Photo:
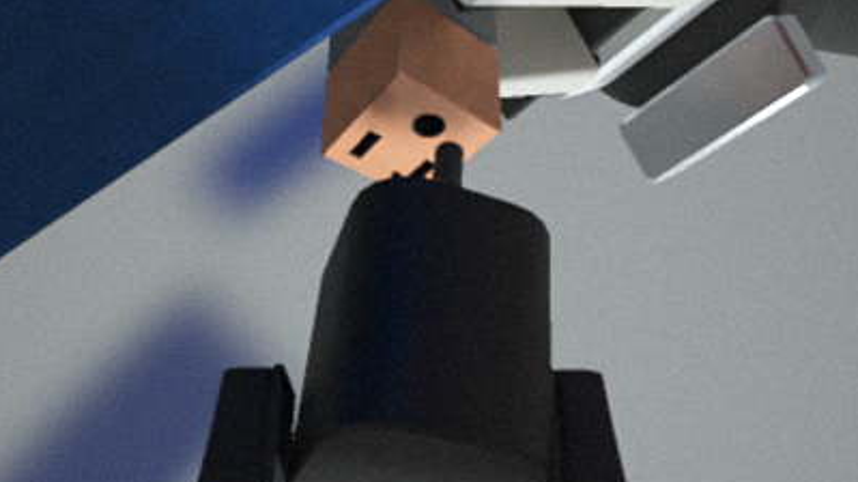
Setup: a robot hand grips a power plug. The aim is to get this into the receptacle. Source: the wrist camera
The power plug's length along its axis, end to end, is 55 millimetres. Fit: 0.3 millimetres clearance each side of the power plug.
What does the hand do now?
Swing the power plug's rear end 4.3° right and 4.1° away from the camera, pivoting on its tip. Turn it 17.3° clockwise, as seen from its rear end. Move the power plug 4.9 mm left and 6.3 mm away from the camera. Then push it straight in.
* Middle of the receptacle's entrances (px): (409, 144)
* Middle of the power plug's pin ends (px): (436, 173)
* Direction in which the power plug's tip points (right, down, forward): [0.07, -0.88, 0.48]
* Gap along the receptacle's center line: 11.8 mm
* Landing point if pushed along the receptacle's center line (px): (436, 119)
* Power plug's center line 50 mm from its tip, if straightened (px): (438, 459)
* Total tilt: 5.9°
